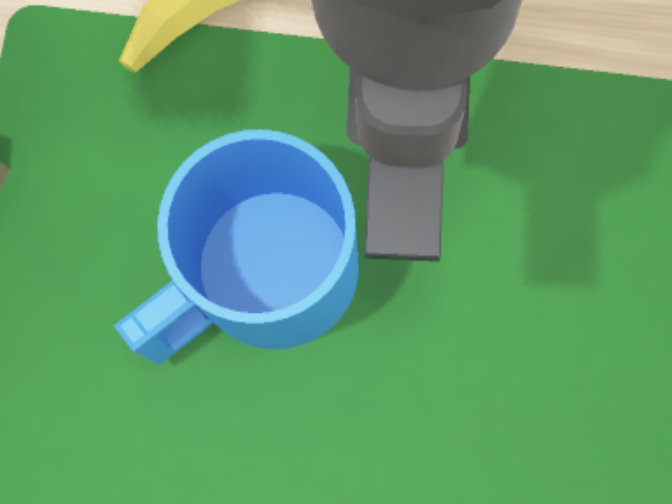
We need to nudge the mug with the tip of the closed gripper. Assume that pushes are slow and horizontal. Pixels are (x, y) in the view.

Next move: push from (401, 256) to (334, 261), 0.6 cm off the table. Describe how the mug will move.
It slides along with almost no turn.
